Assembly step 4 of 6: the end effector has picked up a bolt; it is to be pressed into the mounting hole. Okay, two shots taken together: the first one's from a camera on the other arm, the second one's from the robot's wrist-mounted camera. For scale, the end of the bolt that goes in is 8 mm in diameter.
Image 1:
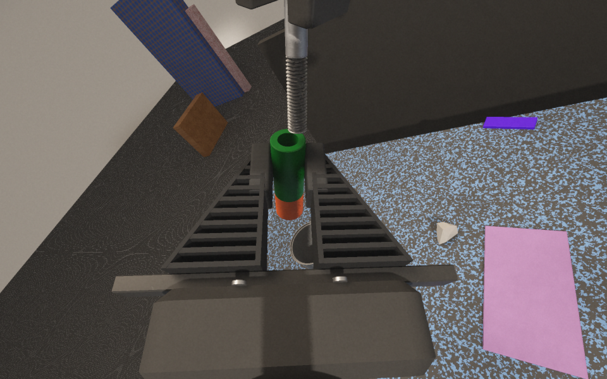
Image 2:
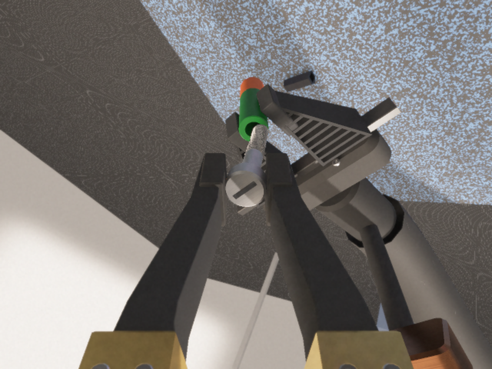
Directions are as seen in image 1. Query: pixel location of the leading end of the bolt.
(297, 130)
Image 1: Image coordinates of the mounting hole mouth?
(287, 139)
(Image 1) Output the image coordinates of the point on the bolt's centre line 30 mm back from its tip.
(296, 51)
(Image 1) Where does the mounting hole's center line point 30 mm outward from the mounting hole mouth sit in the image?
(286, 72)
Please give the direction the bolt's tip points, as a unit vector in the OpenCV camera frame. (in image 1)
[-0.01, 0.78, 0.62]
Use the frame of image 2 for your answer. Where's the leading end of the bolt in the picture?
(260, 131)
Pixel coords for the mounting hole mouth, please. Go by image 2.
(253, 129)
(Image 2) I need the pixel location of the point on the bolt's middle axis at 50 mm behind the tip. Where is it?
(246, 183)
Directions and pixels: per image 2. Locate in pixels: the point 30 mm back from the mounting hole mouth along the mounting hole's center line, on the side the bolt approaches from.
(255, 163)
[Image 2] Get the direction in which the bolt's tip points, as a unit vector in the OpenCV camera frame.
[0.15, -0.52, 0.84]
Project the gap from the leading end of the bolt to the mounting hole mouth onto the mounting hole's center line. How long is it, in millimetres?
6 mm
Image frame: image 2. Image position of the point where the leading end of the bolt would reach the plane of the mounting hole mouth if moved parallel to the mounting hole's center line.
(260, 125)
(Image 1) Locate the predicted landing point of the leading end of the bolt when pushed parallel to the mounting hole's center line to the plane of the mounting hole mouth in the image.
(297, 140)
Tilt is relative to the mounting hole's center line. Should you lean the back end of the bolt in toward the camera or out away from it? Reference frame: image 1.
toward
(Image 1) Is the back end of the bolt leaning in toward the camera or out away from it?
away
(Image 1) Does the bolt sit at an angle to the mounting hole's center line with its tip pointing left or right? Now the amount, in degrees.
Right, 1°
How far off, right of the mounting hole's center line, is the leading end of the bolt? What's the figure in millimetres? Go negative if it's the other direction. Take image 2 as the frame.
4
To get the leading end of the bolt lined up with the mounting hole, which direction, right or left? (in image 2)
Left
